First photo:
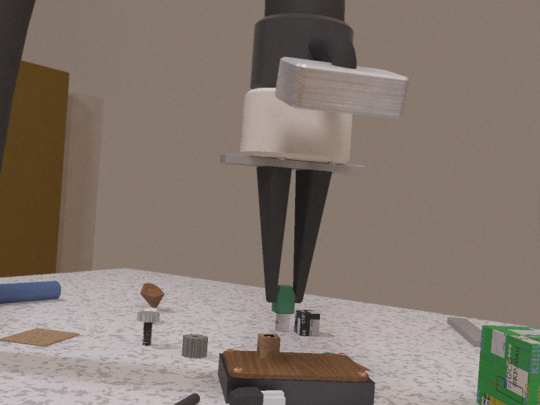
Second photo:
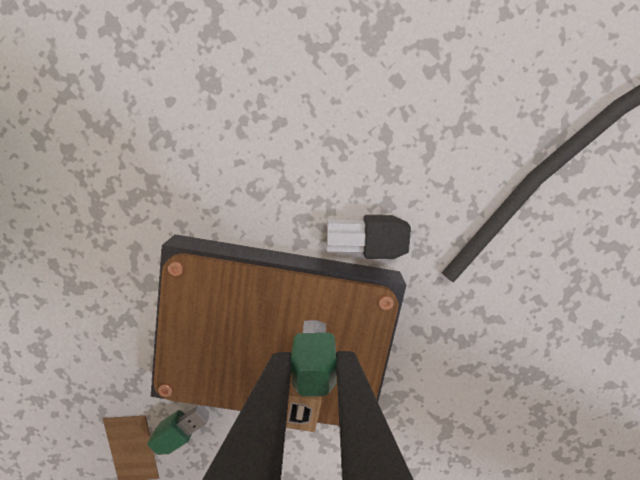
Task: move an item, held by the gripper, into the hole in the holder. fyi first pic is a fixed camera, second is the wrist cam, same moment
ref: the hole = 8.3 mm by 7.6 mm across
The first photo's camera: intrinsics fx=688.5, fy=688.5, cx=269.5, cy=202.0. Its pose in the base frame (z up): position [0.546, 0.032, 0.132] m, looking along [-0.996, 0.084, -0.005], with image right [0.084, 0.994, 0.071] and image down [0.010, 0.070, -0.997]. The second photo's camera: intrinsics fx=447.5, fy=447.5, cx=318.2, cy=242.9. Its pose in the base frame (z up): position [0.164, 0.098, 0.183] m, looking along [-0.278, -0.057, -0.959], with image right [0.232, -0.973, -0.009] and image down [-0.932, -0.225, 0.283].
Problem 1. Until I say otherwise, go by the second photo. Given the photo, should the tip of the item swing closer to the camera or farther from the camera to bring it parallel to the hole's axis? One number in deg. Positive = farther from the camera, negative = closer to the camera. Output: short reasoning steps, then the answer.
If it were straight, the item would be seen about 28° from end-on
It's seen about 29° from end-on
Its back end leans 29 - 28 = 1° farther from the camera, so its tip points closer to the camera
Answer: 1

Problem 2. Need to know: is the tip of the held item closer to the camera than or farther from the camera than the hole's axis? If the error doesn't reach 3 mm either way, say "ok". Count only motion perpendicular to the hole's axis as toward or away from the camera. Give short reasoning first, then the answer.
The second photo: tip at x=315, y=330, hole at x=300, y=413
The first photo: tip at x=281, y=330, hole at x=269, y=335
Let g be the gap along the axis, d the offset away from the second photo's camera, and s the offset to the right in the second photo
s ≈ 3.7 mm
In the second photo it looks -26.5 mm out along the axis: 0.61 g + 0.79 d - 0.01 s = -26.5
In the first photo it looks 3.9 mm out along the axis: 0.98 g + 0.19 d - 0.05 s = 3.9
Solving: g = 12.5 mm, d = -43.2 mm
Answer: Closer
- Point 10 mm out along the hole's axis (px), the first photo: x=270, y=322
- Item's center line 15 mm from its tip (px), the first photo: x=283, y=307
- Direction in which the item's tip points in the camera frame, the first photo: [-0.07, 1.00, -0.01]
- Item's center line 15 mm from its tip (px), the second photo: x=314, y=354
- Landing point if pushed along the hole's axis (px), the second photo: x=315, y=314
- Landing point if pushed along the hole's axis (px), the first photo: x=280, y=349

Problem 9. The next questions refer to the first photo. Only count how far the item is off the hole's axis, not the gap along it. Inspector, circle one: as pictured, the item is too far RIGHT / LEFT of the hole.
Right

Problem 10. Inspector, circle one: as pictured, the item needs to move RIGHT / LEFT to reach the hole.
Left
